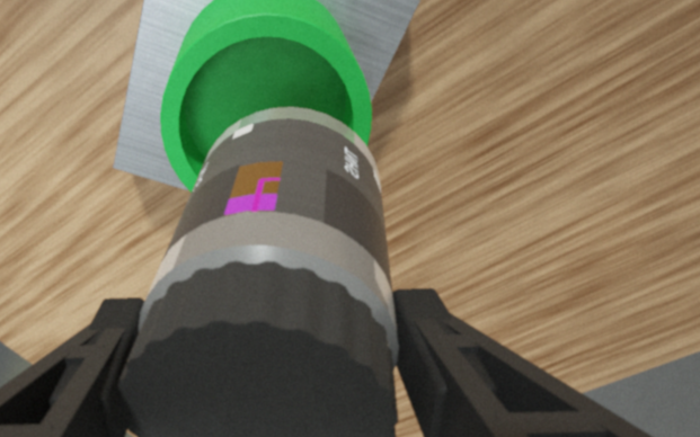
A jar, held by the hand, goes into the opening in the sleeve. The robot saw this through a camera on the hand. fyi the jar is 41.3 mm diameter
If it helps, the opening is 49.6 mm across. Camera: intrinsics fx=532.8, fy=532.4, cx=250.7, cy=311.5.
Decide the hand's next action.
Swing the jar's rear end 7 degrees right, pivoting on its leading end. Move the jar 5 mm left. Then guide it straight in.
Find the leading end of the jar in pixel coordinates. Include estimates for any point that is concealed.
(289, 192)
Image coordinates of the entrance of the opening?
(265, 131)
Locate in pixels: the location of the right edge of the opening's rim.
(353, 123)
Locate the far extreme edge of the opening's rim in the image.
(272, 208)
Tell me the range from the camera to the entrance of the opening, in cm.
16.0 cm
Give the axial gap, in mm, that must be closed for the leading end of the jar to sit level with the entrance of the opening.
36 mm
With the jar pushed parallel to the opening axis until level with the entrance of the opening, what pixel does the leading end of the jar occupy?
(282, 131)
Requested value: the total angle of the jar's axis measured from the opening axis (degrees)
7
